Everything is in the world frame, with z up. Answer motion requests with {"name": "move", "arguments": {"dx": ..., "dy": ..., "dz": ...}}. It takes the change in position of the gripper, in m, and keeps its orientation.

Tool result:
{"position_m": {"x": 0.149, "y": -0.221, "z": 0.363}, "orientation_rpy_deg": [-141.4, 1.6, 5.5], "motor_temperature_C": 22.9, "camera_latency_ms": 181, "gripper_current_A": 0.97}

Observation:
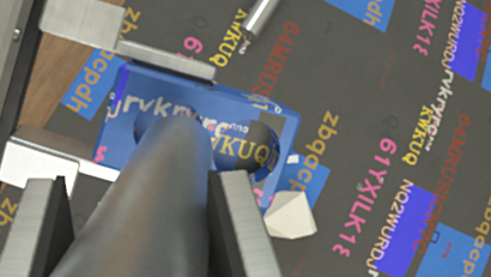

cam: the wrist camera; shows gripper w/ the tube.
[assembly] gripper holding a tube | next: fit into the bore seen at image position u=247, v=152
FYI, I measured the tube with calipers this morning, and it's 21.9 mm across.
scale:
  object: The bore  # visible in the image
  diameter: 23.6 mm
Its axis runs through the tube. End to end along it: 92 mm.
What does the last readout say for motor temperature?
22.9 C
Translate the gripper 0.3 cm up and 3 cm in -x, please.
{"name": "move", "arguments": {"dx": -0.030, "dy": 0.000, "dz": 0.003}}
